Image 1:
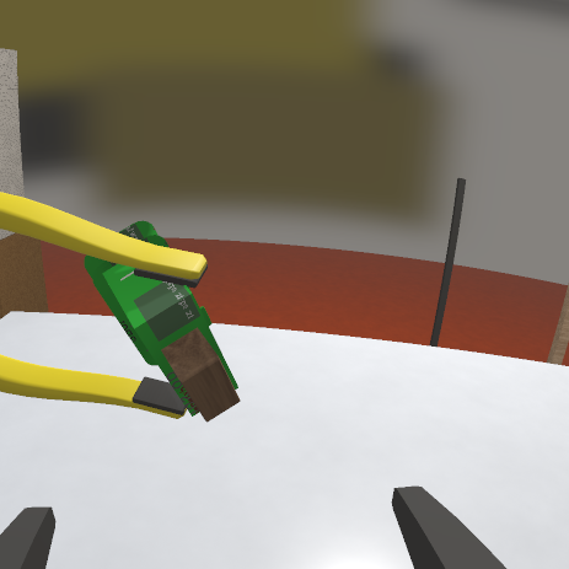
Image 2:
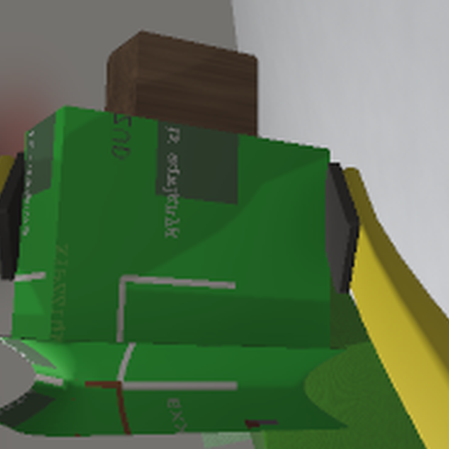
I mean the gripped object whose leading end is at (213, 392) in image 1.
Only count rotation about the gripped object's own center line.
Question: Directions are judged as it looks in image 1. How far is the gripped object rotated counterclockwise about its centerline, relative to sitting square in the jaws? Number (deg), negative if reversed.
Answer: 27

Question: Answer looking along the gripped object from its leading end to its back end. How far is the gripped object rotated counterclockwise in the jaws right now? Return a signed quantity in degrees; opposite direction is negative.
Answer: 27

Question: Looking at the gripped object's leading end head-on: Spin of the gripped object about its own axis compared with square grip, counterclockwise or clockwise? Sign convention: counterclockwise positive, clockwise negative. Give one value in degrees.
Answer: 27

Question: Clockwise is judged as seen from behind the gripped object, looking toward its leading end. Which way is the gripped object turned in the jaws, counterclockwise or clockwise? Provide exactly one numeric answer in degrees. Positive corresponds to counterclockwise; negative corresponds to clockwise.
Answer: -27
